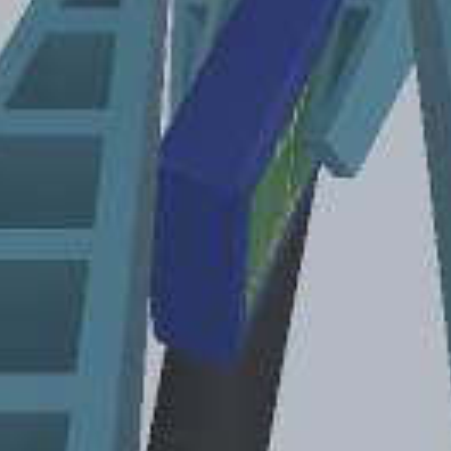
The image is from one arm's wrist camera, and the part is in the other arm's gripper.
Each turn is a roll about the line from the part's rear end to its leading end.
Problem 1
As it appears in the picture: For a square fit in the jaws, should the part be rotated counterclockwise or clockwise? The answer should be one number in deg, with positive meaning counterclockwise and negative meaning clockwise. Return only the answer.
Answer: 20
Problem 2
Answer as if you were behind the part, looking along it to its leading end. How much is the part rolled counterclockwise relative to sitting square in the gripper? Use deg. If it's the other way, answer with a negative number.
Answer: 20
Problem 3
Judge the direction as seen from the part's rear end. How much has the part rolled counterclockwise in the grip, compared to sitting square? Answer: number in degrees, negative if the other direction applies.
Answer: 20
